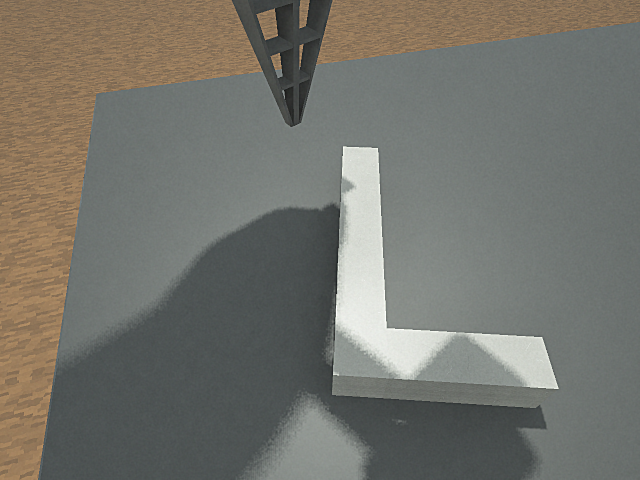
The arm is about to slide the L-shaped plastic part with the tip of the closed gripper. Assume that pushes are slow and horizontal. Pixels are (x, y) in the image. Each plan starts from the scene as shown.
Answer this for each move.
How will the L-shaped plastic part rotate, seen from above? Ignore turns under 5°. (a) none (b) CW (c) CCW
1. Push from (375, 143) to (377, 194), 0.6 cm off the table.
a
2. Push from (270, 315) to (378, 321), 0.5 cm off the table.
c
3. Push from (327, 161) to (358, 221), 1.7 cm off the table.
b
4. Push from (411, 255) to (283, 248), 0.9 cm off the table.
c
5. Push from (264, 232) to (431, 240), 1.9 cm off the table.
b
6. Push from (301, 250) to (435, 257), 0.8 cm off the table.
b
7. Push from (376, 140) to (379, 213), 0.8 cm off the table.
a
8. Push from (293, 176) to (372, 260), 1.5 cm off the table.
b
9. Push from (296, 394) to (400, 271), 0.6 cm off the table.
c
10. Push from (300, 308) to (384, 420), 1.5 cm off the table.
c
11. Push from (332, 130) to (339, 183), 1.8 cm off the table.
a
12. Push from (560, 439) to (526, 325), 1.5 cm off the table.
c
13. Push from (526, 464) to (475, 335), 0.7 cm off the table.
c
